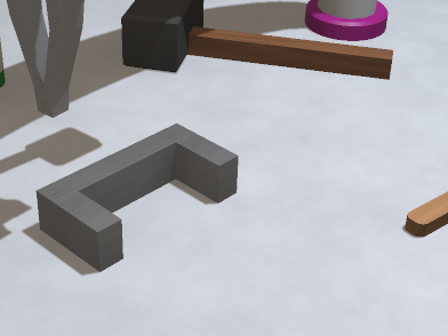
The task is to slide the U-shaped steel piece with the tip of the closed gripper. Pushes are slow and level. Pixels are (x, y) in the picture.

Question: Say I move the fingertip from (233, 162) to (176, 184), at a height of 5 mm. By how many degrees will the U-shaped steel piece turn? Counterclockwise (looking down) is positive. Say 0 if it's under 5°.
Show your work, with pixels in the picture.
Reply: In the picture, it goes mostly left.
The center of mass is at (132, 186). Projected to the push's height, it's at (133, 200).
The push's line passes through the center of mass.
Pushing left, through the center of mass, slides it with almost no turn.
Answer: 0
